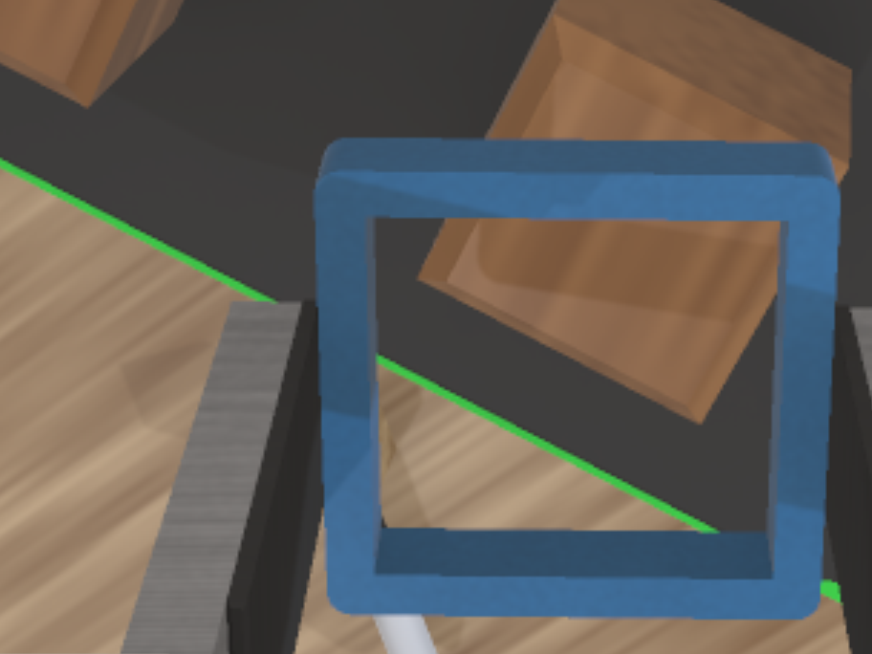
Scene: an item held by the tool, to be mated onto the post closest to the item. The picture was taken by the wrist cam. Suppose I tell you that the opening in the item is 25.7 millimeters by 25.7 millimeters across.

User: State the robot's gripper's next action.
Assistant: Swing the item's tail end 8.3° to the left, pivoting on its leading end. Roll it 25.2° clockwise, as seen from its tail end. Move the item 1 mm to the right and 1 mm toward the viewer. Then push it straight on.
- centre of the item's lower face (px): (575, 360)
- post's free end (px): (625, 235)
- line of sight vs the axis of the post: 26.1°
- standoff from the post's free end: 16 mm
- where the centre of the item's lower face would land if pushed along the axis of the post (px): (606, 248)
